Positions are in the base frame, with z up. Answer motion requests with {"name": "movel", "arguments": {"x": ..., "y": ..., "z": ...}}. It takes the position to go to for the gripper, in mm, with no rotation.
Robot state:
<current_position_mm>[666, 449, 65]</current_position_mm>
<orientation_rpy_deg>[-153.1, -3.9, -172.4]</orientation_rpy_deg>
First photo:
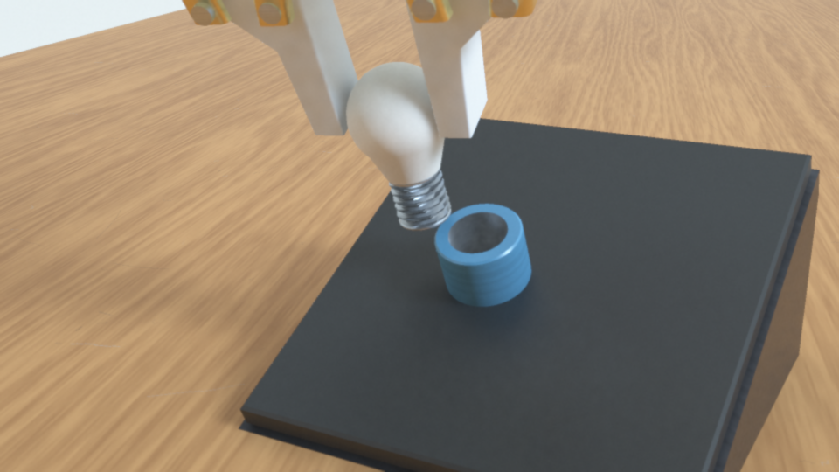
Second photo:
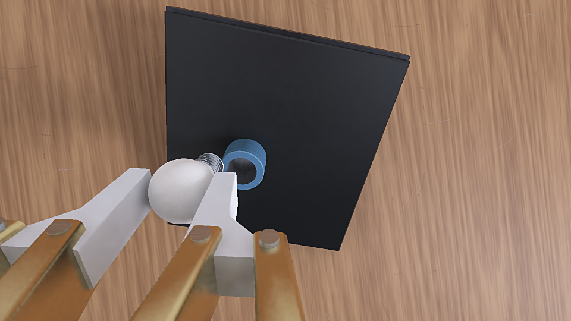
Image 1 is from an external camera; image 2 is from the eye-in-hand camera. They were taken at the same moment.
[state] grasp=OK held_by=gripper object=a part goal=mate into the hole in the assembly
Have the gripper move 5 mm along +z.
{"name": "movel", "arguments": {"x": 666, "y": 449, "z": 70}}
